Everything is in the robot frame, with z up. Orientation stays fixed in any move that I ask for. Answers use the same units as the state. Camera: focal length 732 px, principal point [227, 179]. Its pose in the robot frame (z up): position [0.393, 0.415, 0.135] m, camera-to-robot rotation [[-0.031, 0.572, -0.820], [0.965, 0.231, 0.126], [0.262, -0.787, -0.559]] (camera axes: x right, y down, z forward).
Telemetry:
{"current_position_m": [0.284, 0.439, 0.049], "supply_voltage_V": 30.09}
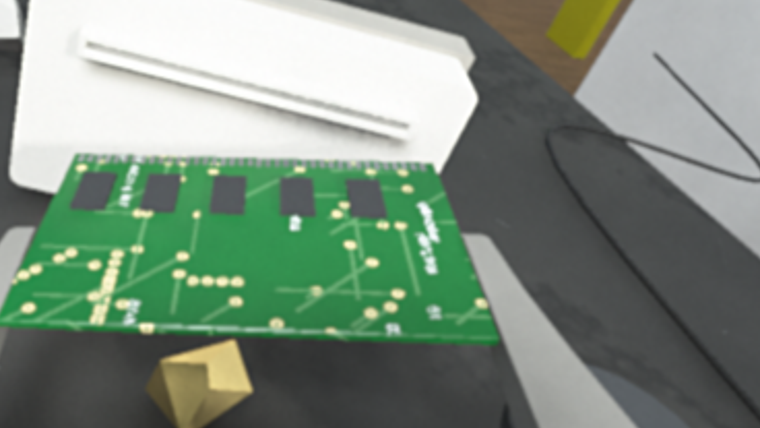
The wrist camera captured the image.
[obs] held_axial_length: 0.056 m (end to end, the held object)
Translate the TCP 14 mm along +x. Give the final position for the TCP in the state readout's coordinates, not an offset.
[0.298, 0.439, 0.049]
